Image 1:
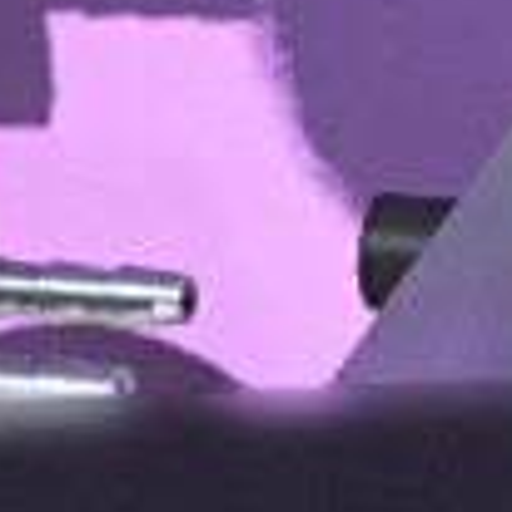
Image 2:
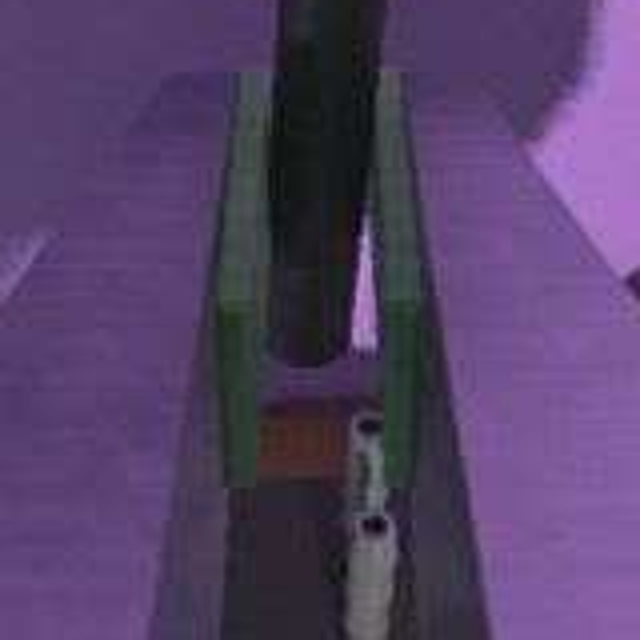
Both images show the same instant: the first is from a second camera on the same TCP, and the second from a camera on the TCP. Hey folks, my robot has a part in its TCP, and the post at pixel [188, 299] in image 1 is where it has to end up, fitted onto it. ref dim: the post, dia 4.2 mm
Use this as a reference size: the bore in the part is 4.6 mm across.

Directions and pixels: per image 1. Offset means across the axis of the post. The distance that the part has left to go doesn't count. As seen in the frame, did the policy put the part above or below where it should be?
Above
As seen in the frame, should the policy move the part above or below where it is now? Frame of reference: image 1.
Below
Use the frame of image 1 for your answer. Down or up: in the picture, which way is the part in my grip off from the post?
up
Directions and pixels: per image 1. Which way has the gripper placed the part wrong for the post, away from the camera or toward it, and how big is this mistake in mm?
Toward the camera, 5 mm.
